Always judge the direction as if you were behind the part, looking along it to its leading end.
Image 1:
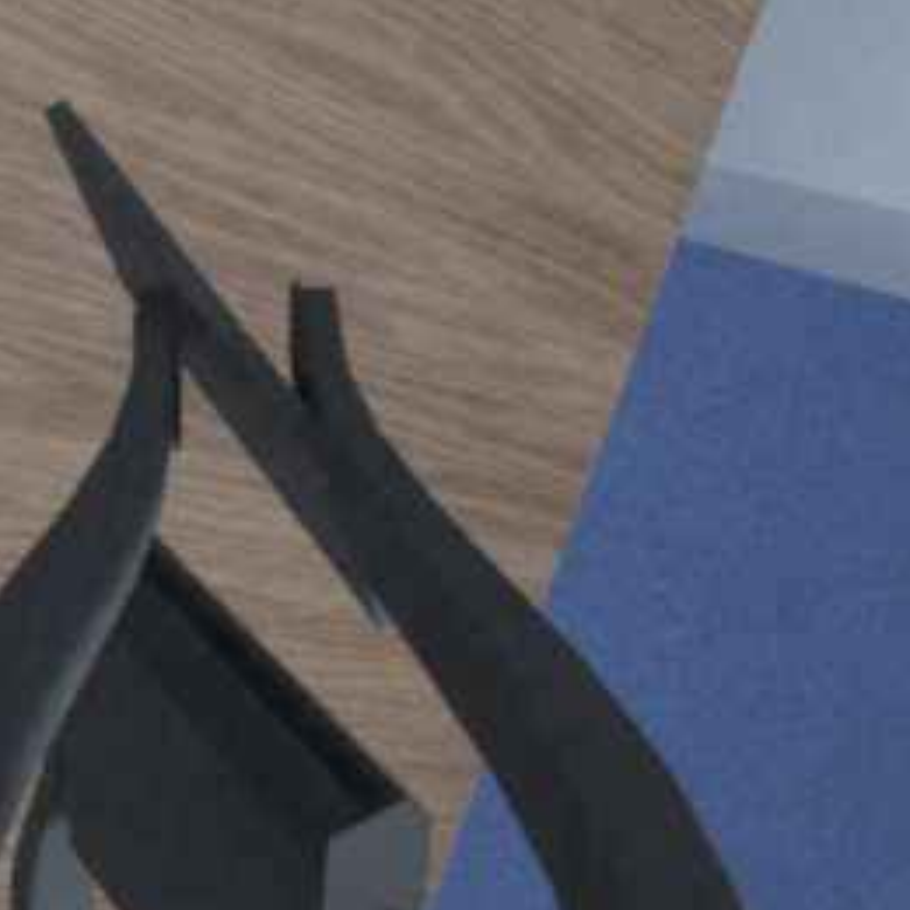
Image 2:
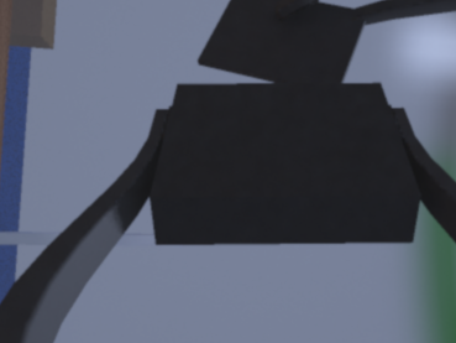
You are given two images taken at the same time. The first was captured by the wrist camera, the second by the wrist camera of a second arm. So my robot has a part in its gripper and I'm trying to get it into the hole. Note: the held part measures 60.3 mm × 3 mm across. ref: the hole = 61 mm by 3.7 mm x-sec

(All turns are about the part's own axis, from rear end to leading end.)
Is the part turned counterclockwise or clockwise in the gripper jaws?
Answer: counterclockwise
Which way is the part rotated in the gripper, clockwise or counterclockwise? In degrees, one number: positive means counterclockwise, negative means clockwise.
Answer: +32
